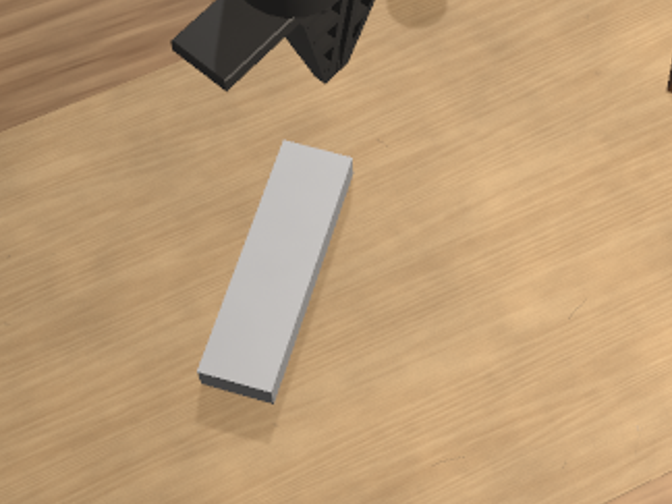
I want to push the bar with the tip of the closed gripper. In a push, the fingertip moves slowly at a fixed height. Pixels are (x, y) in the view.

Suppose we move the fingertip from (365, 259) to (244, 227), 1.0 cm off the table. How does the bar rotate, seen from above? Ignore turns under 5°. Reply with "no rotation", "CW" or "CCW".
CCW
